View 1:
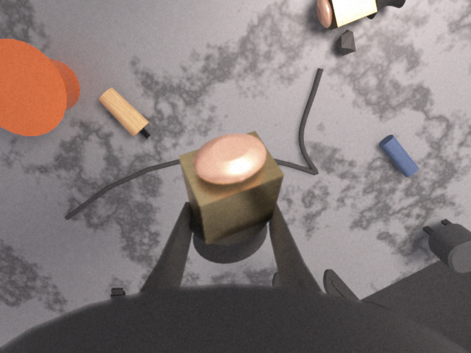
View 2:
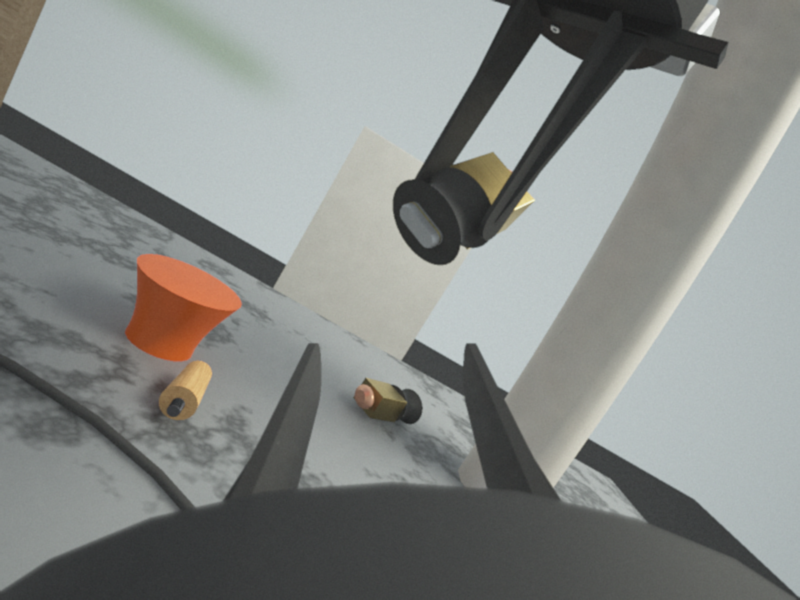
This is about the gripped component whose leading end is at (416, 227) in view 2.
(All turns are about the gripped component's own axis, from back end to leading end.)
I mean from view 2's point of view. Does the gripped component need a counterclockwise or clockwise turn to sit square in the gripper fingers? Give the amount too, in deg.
23.4 degrees counterclockwise

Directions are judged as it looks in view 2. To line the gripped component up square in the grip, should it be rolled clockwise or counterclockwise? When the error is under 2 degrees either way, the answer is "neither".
Counterclockwise

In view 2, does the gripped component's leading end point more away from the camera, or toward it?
Toward

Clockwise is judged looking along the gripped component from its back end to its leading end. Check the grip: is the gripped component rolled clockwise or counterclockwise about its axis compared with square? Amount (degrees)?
23.4 degrees counterclockwise

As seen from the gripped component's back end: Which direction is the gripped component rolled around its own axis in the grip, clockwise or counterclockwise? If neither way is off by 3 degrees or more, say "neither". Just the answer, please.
Counterclockwise
